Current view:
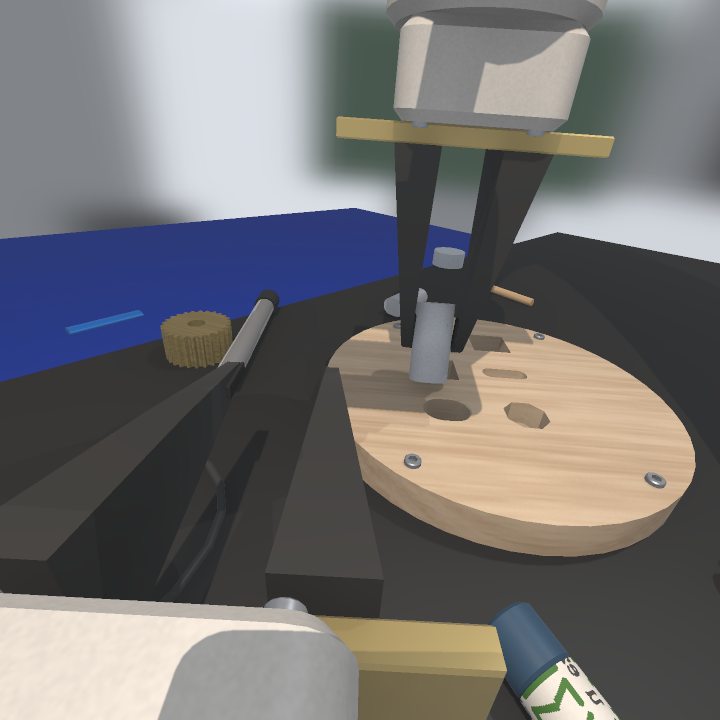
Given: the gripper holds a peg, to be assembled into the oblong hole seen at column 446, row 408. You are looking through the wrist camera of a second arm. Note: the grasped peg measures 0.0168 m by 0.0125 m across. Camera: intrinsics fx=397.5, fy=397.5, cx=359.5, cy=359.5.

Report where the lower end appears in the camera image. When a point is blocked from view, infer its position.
(427, 379)
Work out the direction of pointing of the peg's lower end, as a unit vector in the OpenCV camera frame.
[-0.07, 0.98, 0.19]
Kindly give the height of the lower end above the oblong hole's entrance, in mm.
2
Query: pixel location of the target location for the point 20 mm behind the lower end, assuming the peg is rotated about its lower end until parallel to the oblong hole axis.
(434, 339)
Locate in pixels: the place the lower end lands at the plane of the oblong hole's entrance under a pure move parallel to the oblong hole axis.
(426, 383)
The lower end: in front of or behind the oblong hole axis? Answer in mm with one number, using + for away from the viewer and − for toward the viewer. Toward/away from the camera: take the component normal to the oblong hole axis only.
+16
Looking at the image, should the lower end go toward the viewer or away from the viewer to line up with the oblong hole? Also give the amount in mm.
16 mm toward
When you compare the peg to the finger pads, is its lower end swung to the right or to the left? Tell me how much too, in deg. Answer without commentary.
2° right
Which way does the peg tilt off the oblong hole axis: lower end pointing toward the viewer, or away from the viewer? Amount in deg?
18° toward
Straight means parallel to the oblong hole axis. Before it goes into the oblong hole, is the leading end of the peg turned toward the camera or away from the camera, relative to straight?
toward
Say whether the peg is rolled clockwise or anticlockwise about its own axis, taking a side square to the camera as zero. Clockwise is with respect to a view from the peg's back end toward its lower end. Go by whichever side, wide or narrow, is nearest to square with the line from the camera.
Anticlockwise
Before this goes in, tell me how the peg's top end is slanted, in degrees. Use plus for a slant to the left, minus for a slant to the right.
+5°
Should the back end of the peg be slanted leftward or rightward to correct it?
It should be slanted rightward.
